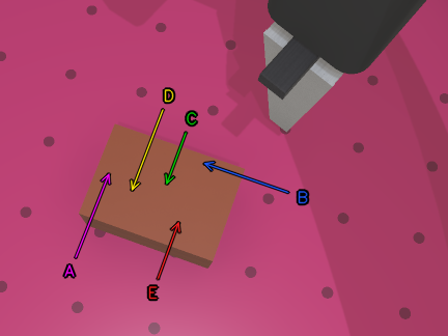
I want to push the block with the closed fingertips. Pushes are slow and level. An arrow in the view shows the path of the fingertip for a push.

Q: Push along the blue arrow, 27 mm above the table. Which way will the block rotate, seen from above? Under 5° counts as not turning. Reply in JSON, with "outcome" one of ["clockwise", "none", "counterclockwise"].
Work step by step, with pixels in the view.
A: The push goes from [288, 192] to [204, 163].
In the view, it goes mostly left.
The center of mass is at [162, 198]. Projected to the push's height, it's at [162, 193].
The push's line passes above the center of mass.
Pushing left, above the center of mass, turns it counterclockwise.
Answer: {"outcome": "counterclockwise"}
